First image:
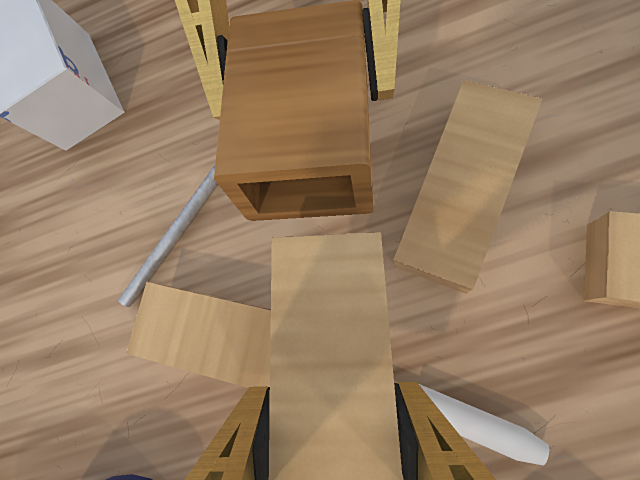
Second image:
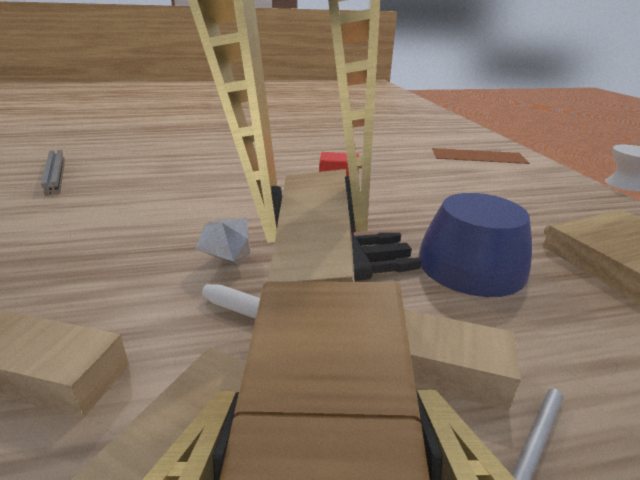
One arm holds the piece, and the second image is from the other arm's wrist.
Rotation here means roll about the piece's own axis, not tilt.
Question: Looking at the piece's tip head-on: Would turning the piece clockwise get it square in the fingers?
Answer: no
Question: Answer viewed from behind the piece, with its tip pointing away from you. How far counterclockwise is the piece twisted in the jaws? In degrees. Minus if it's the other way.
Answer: +2
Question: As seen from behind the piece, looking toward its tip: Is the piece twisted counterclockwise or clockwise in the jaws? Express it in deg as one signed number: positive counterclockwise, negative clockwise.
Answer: +2
